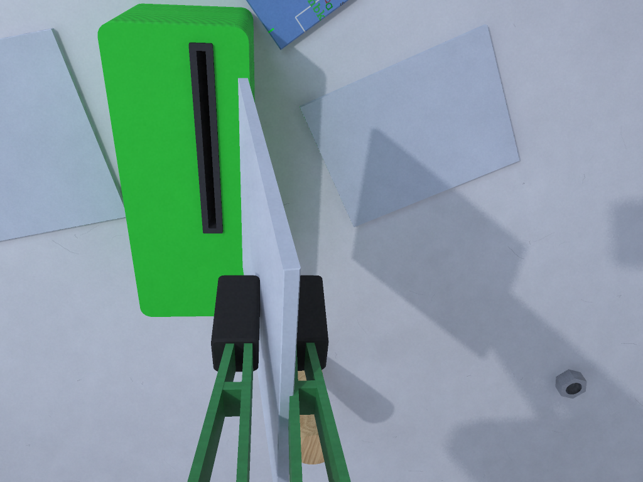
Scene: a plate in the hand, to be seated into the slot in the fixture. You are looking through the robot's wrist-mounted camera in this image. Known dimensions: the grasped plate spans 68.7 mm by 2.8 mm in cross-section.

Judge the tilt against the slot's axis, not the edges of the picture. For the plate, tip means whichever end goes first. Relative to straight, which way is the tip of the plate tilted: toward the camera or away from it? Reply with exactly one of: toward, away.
toward
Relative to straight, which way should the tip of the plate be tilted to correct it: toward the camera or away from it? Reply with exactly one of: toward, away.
away
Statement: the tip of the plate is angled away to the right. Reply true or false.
false
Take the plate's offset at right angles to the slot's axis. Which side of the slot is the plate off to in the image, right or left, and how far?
Right, 15 mm
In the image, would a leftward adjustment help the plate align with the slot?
Yes
